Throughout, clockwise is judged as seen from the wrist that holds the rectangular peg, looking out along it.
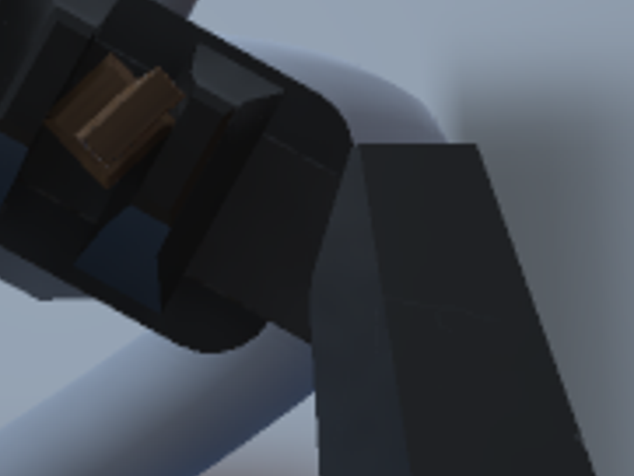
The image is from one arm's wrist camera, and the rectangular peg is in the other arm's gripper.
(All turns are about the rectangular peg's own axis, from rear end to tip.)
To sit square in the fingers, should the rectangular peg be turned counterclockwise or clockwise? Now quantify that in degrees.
18 deg clockwise
